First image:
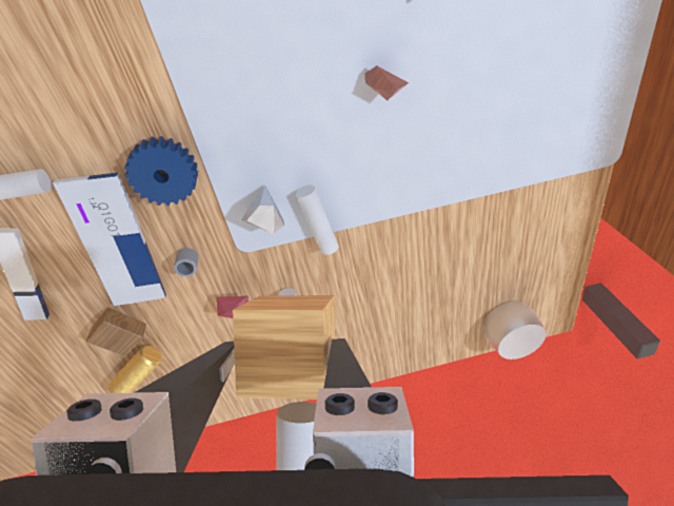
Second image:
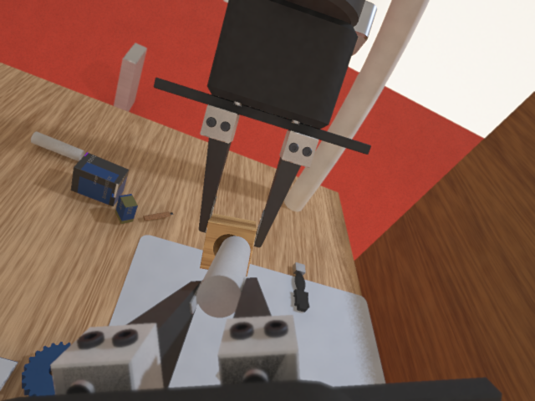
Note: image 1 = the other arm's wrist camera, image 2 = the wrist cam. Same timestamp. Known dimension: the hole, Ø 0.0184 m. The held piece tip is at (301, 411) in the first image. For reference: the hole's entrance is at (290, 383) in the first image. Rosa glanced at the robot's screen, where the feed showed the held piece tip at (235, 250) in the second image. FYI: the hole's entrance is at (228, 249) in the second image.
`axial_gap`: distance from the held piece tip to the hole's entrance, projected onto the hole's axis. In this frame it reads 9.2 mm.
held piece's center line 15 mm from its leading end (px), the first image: (301, 453)
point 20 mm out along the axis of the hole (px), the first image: (292, 438)
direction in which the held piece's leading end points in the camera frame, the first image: [0.02, -1.00, -0.08]
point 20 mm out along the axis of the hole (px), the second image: (225, 258)
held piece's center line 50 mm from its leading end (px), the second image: (224, 282)
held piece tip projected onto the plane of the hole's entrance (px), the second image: (236, 246)
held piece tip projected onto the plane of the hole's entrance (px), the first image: (301, 386)
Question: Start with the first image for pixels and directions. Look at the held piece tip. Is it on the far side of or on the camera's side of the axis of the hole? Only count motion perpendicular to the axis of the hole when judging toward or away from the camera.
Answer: camera's side
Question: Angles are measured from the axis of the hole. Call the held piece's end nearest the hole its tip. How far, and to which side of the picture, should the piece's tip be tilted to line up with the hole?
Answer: 2° to the left
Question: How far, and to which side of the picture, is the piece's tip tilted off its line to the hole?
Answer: 2° to the right
